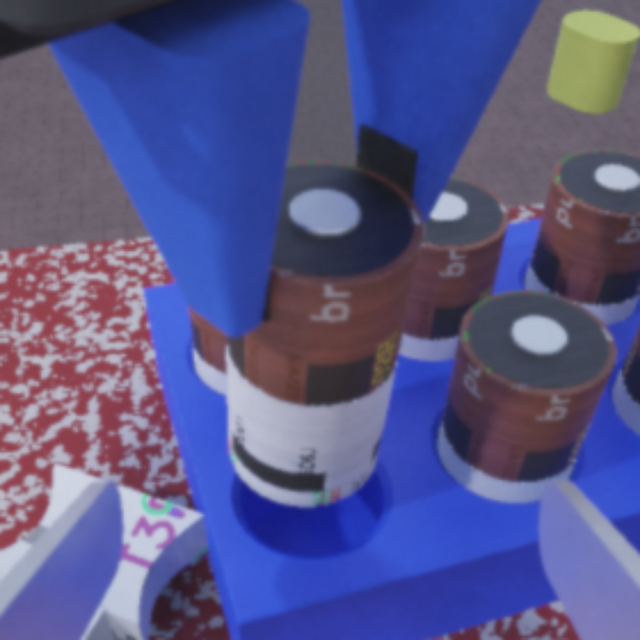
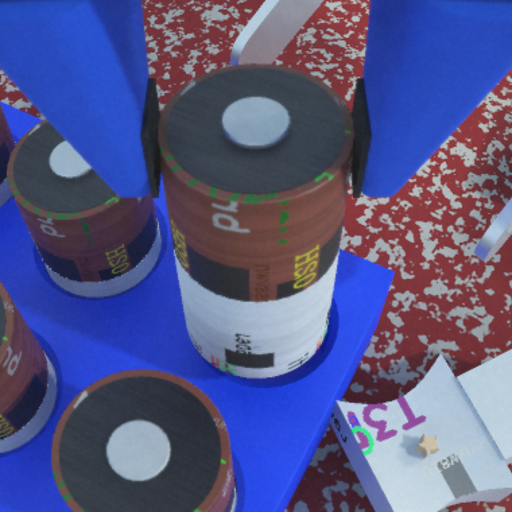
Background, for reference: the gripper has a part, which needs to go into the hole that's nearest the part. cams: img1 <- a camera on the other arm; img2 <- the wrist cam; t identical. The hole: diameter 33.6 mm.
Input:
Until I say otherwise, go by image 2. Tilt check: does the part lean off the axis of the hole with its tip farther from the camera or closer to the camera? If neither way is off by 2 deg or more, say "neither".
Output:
closer

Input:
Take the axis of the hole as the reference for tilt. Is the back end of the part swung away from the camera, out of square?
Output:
Yes

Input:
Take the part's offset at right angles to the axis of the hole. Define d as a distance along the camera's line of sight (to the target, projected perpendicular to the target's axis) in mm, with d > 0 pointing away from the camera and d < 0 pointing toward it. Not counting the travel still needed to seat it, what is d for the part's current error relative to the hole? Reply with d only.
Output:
-5

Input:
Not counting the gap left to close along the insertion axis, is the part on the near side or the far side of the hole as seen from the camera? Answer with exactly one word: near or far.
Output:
near

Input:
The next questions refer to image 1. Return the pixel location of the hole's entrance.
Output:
(312, 491)

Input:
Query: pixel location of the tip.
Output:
(303, 445)

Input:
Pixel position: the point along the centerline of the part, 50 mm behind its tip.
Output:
(319, 269)

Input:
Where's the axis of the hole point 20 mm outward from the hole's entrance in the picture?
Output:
(313, 433)

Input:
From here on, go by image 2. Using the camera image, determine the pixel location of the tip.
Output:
(257, 315)

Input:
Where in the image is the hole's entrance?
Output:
(263, 318)

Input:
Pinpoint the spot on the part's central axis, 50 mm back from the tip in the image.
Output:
(256, 169)

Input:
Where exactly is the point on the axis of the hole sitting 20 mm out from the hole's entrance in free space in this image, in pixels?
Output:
(264, 278)

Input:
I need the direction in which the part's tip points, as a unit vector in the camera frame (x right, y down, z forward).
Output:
[0.01, 0.68, 0.73]

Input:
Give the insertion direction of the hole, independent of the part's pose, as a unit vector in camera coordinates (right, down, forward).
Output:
[0.00, 0.63, 0.78]

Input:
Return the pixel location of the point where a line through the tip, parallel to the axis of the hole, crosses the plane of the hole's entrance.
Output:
(257, 334)

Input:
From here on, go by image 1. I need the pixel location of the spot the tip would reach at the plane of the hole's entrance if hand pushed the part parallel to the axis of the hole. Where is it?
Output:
(303, 475)

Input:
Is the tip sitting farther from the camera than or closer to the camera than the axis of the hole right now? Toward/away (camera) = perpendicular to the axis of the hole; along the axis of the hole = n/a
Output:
farther

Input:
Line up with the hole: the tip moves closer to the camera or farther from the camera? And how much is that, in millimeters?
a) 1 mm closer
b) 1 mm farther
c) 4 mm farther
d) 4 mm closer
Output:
d

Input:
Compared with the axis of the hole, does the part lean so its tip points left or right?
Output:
left

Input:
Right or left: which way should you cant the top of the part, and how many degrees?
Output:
Left, 3.1 degrees
